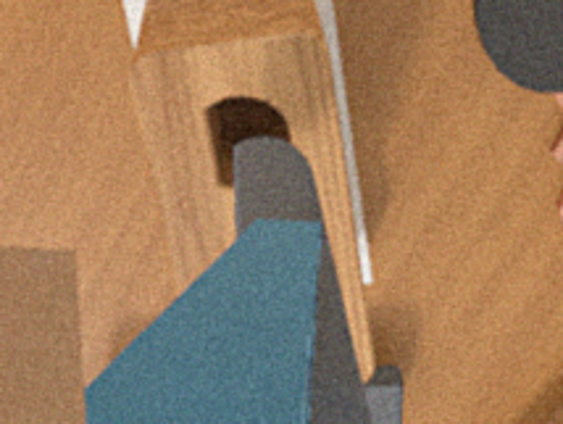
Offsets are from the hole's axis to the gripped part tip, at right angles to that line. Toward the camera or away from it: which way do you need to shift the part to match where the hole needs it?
Toward
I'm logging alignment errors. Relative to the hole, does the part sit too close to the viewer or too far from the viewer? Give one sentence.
It sits too far from the viewer.
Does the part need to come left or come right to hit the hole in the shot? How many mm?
Left, 2.2 mm
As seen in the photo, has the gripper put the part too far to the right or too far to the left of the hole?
It has put it too far to the right.
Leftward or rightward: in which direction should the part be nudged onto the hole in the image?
Leftward
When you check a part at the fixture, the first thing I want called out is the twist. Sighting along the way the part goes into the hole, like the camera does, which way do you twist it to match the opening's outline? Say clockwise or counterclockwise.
counterclockwise
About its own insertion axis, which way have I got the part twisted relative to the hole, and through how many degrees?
Clockwise, through 10 degrees.
